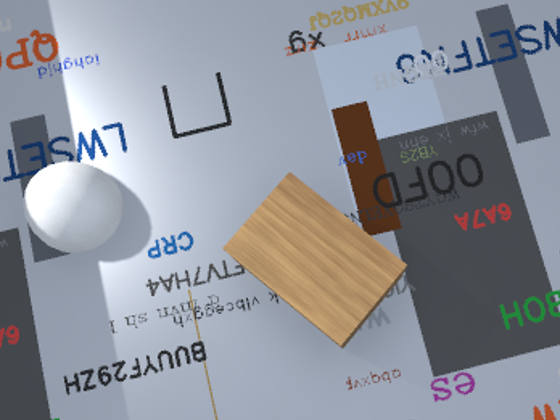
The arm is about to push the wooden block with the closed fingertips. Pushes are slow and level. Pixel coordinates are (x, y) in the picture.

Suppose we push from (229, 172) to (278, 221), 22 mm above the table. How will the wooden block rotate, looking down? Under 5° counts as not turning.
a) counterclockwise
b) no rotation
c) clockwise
b
